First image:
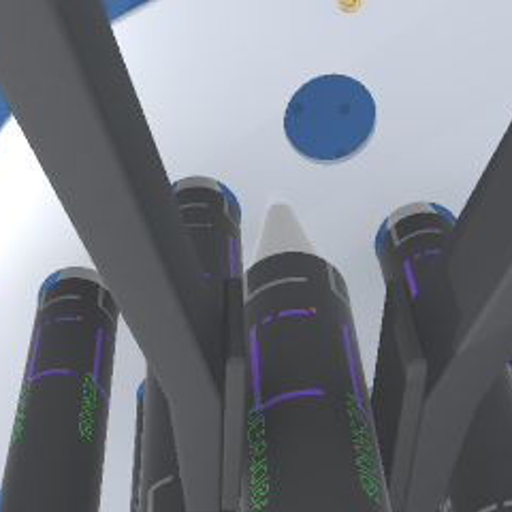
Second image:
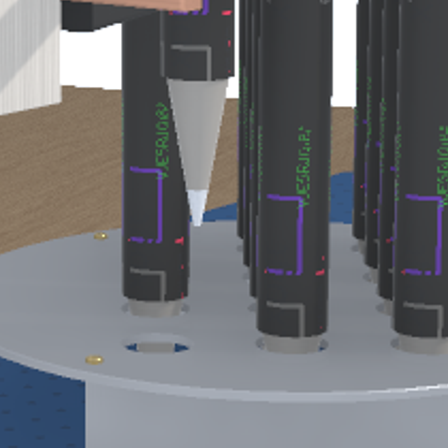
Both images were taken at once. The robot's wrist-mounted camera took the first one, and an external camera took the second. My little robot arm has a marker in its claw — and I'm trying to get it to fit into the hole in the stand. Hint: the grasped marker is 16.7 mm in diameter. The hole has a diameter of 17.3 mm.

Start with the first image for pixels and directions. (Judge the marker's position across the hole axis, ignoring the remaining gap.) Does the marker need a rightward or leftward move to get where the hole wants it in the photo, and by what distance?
Rightward, 11 mm
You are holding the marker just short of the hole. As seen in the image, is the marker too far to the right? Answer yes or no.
No
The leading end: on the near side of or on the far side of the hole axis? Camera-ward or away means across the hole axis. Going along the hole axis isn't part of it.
near side
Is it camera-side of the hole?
Yes.
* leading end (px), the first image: (276, 193)
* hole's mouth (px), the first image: (330, 120)
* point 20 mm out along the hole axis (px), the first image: (340, 167)
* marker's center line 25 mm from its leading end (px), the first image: (286, 269)
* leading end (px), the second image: (197, 225)
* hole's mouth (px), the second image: (157, 343)
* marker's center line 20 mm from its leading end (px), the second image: (197, 139)
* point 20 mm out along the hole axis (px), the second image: (157, 260)
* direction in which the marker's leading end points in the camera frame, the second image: [0.01, 0.98, 0.20]
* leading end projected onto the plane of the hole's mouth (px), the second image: (196, 352)
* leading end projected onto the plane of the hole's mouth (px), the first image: (268, 119)
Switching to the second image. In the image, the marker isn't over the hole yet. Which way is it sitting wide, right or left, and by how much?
Right, 9 mm
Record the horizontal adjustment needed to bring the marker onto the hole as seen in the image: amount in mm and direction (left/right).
9 mm left
